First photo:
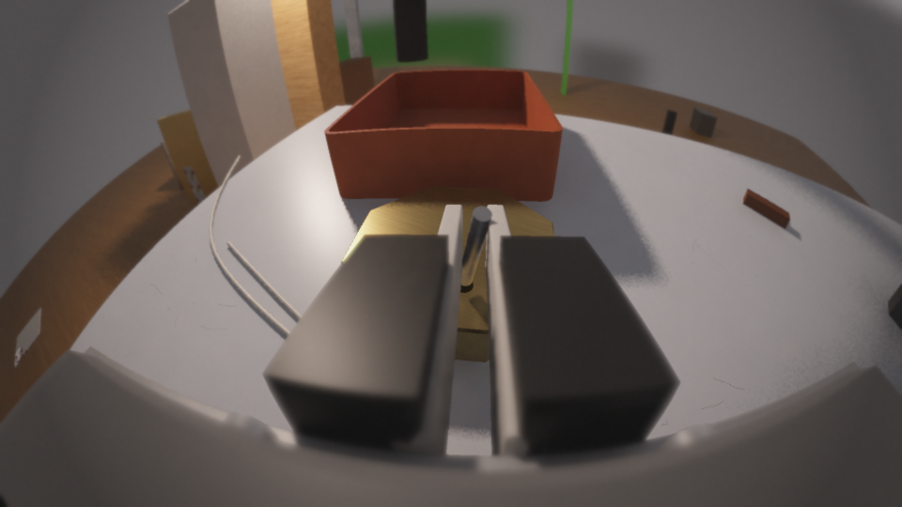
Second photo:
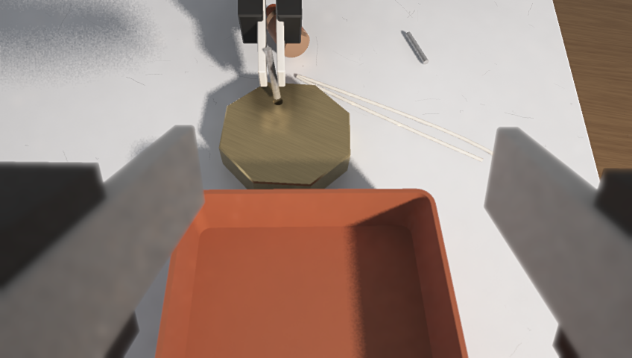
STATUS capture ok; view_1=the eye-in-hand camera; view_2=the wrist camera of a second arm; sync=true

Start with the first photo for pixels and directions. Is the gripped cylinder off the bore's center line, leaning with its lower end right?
no
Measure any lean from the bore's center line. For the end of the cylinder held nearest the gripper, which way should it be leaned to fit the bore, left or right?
left
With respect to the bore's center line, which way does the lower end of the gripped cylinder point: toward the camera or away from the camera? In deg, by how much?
15.9° away
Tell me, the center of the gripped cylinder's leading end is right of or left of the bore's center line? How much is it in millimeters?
0 mm
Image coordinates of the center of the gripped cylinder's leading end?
[465, 279]
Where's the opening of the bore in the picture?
[463, 285]
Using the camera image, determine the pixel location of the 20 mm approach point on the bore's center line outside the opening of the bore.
[463, 237]
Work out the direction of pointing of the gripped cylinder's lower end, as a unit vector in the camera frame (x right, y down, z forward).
[-0.09, 0.55, 0.83]
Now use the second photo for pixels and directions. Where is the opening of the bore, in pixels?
[278, 101]
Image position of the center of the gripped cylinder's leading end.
[277, 97]
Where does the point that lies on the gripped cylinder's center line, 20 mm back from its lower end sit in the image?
[271, 69]
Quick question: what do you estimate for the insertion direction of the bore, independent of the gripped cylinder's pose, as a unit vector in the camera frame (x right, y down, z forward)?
[-0.05, 0.53, 0.85]
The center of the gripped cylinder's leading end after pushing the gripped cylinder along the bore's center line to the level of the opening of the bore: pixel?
[277, 101]
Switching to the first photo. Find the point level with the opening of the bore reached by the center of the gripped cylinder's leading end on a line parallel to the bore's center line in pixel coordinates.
[465, 286]
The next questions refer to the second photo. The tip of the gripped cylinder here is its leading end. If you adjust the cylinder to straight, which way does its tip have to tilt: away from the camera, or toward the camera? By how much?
Away from the camera, 15.8 degrees
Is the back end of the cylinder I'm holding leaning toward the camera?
No.
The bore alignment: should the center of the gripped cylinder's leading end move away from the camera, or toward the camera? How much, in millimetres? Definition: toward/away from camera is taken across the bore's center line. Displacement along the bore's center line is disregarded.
0 mm
